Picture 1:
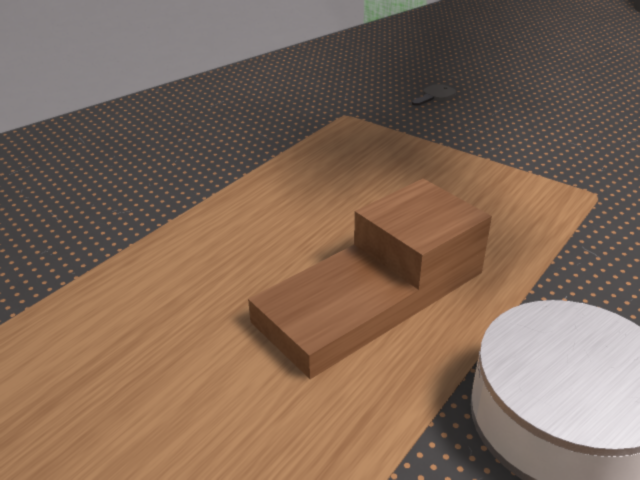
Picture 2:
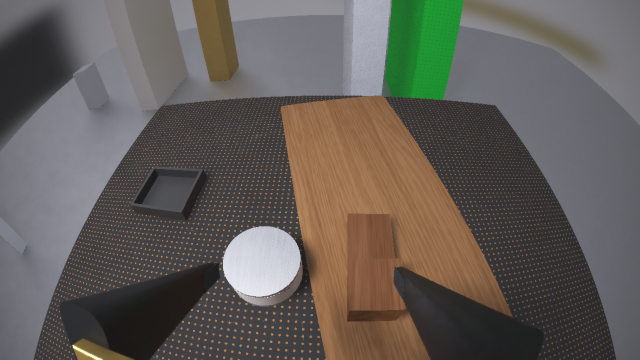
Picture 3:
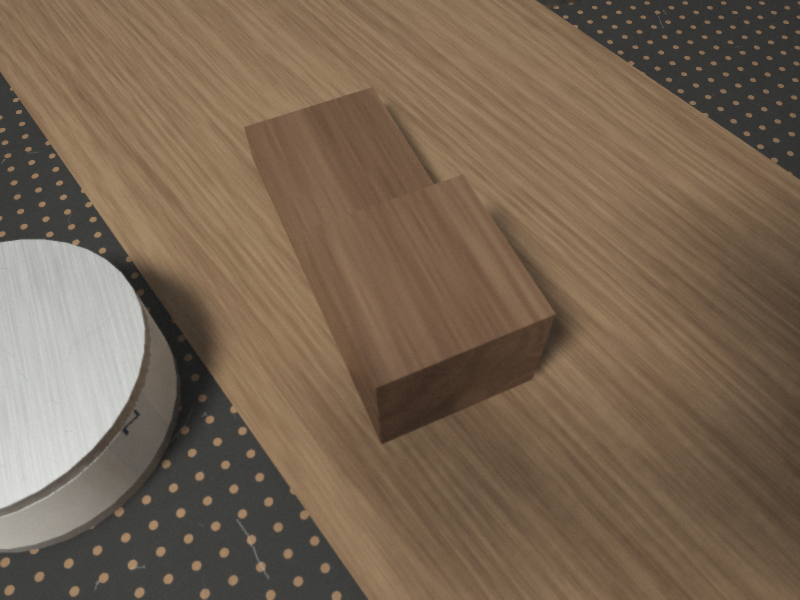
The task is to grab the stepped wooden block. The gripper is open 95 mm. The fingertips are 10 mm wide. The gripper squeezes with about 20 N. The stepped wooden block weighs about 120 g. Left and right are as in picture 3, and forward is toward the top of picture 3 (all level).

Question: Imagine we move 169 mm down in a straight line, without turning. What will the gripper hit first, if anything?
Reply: The table
